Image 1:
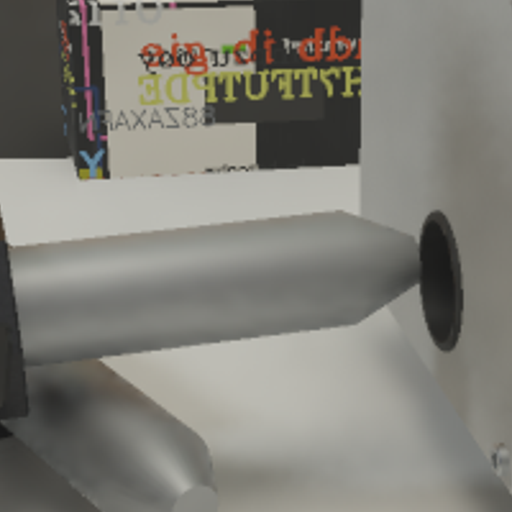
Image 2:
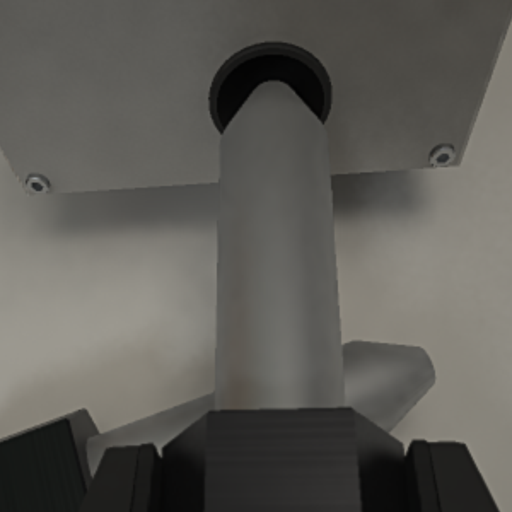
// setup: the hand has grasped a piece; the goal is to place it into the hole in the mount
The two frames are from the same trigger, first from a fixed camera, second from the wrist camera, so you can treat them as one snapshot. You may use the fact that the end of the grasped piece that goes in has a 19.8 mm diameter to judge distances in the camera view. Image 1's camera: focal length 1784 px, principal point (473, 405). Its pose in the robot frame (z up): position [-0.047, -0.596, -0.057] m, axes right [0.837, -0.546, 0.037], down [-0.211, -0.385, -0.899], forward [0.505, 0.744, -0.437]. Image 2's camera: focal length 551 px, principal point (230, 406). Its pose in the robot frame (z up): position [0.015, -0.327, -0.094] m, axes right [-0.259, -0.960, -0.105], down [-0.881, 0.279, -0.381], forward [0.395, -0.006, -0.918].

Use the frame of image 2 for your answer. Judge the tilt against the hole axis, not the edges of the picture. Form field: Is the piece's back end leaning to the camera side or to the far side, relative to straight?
The back end leans 3° to the far side.
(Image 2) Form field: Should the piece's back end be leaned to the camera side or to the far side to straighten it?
The back end should be leaned 3° to the camera side.
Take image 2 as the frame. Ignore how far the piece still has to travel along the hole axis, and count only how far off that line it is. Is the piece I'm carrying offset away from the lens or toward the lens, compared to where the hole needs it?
It's offset toward the lens.
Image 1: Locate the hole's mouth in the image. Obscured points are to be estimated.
(436, 281)
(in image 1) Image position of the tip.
(414, 259)
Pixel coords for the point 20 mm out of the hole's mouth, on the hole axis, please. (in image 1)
(324, 290)
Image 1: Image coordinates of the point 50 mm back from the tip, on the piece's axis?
(123, 294)
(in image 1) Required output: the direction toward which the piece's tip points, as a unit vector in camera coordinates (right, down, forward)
[0.96, -0.14, 0.26]
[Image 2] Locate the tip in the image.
(272, 100)
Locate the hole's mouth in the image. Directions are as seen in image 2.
(270, 106)
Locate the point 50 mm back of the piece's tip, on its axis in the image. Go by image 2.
(277, 336)
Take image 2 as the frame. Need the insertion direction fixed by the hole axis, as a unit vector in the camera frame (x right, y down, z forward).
[0.02, -0.92, 0.38]
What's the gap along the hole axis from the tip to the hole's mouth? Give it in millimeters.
4.3 mm
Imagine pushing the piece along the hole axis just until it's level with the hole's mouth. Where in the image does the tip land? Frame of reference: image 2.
(272, 84)
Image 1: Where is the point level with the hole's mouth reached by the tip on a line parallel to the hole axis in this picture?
(438, 257)
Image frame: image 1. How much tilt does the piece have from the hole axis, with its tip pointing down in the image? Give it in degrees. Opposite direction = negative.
-2
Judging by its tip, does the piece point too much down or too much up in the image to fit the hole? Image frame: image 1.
up
